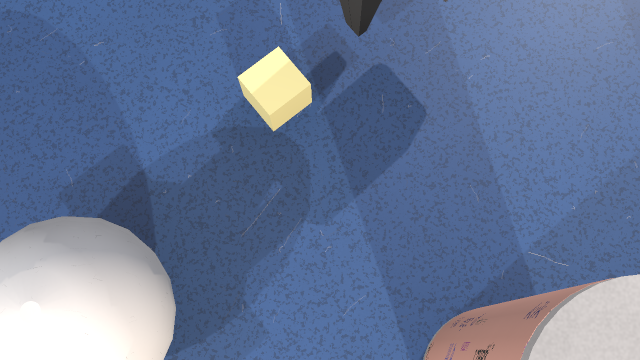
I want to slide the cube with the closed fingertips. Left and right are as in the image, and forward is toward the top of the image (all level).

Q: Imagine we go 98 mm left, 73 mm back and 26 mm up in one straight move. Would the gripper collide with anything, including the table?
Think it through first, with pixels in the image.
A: Path of the gripper's tip: [356, 28] to [78, 188]
Height above the table: 11 mm to 37 mm
After 31 mm, a finger hits the cube at [297, 71].
Answer: Yes
